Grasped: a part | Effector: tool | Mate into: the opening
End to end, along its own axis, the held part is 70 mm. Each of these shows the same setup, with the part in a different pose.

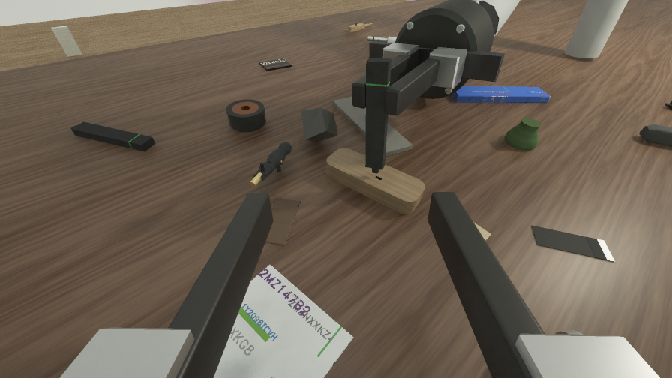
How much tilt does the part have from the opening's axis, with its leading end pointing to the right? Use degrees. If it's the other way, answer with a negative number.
7

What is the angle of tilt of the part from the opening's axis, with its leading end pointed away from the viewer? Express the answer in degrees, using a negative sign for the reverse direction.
-3

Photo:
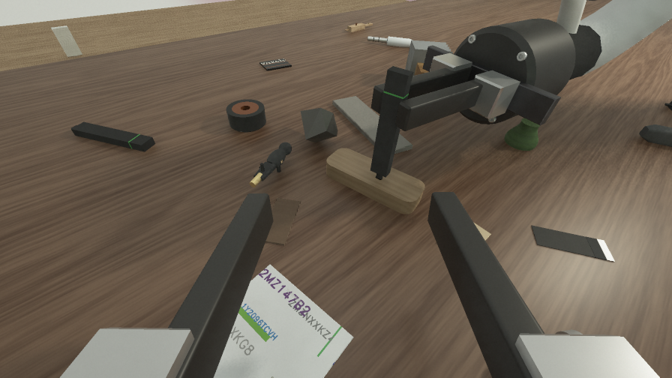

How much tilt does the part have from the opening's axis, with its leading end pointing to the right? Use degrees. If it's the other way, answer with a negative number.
0

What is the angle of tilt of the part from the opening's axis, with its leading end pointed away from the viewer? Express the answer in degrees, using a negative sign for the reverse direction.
0

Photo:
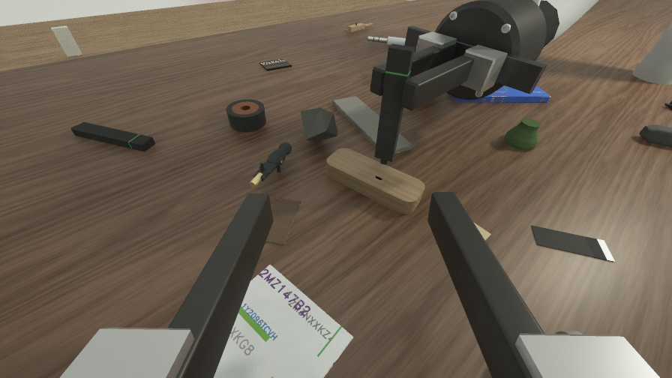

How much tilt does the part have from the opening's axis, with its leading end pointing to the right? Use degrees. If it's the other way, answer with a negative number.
2

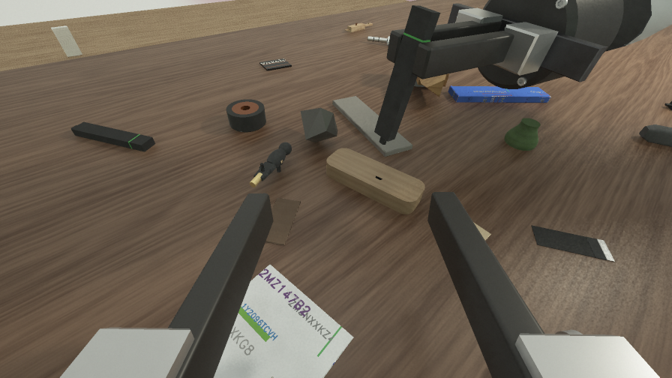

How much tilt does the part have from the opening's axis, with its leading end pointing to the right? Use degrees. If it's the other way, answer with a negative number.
-7

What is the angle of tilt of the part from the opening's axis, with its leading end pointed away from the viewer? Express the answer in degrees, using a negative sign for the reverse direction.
-4

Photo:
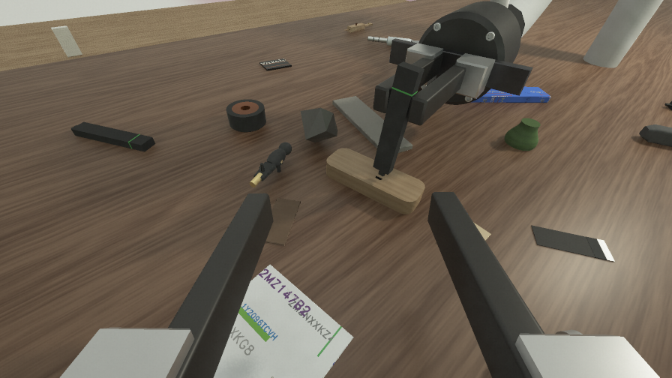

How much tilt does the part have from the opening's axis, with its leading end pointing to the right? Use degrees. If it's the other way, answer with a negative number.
-3

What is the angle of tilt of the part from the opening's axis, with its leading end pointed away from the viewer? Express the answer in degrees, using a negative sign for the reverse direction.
1

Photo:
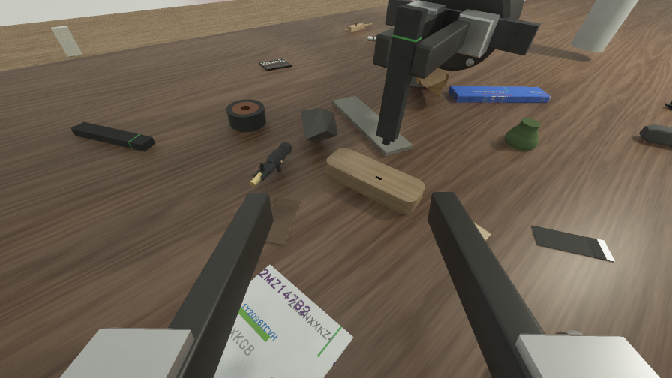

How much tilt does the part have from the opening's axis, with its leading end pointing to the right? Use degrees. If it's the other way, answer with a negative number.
0

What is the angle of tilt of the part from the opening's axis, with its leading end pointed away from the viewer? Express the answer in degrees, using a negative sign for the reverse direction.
0

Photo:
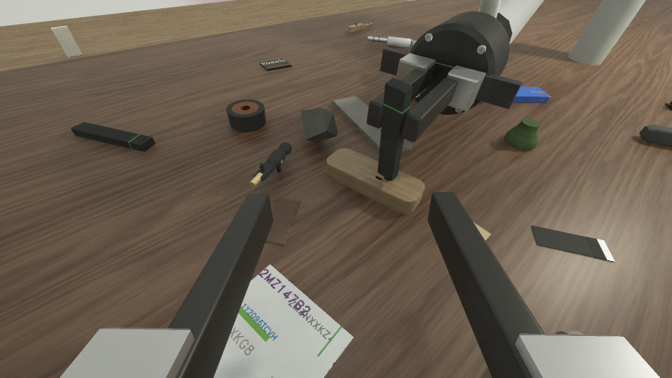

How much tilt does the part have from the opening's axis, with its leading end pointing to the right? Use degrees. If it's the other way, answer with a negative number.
4

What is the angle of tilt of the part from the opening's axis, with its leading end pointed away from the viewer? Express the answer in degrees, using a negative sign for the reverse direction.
11

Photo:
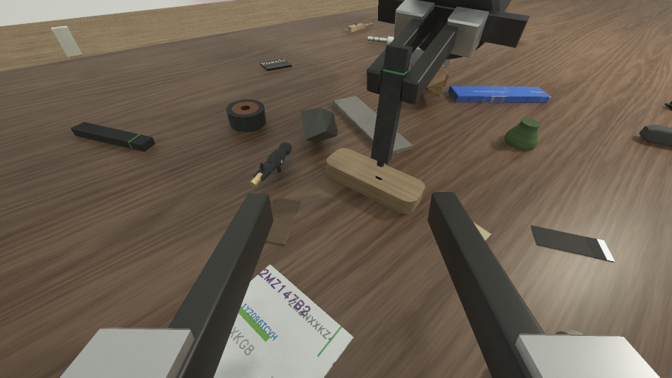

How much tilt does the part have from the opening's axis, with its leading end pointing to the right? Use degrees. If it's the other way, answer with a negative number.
1

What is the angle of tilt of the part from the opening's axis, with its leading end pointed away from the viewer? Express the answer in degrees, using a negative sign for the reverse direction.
-5
